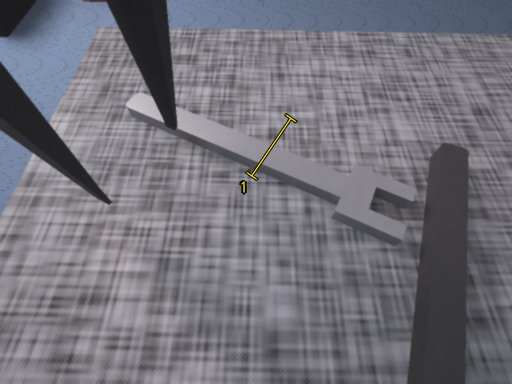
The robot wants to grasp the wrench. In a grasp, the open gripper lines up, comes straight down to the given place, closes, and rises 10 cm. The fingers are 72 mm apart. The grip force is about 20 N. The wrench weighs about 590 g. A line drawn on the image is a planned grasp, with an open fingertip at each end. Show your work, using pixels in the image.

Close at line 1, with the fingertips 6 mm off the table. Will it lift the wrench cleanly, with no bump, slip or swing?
Open fingertips: (251, 175) and (290, 118)
Way in: clear.
The fingers overlap it by 6 mm from their tips.
Width at the pads: 20 mm
Once gripped, the pads press on it head-on.
Weight: about 590 g
Center of mass: (266, 158), 2 mm horizontally from the middle of where it's gripped
The pads can hold that.
Answer: Yes.
